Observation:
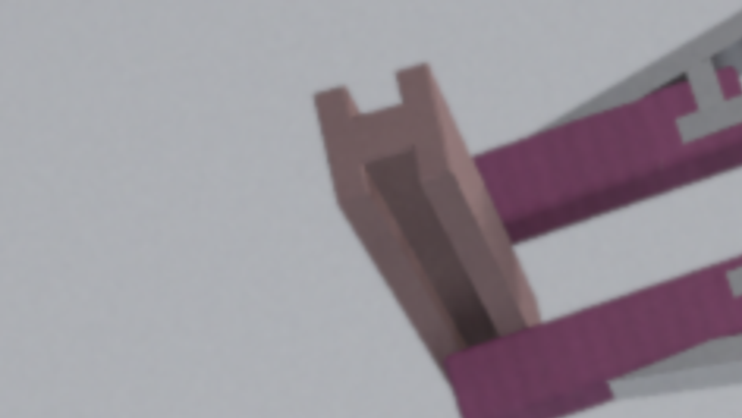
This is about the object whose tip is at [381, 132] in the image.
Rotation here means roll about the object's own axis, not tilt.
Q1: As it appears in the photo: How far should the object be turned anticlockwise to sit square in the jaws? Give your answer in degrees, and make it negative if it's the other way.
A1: 4
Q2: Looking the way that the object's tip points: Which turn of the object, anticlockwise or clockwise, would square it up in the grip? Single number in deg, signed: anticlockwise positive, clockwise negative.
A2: -4
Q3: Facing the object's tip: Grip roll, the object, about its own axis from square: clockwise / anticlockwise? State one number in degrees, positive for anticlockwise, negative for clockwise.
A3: -4
